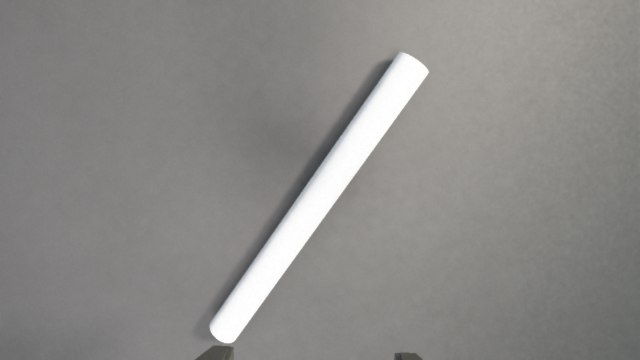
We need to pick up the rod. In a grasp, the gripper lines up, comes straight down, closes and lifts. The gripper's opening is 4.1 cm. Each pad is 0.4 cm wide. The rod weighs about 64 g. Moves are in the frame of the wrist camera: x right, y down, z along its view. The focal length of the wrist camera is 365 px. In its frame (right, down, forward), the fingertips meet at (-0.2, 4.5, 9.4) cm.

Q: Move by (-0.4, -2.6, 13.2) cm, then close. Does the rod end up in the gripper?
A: No.

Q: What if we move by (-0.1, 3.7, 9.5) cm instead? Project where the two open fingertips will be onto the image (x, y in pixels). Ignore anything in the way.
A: (275, 337) and (354, 340)
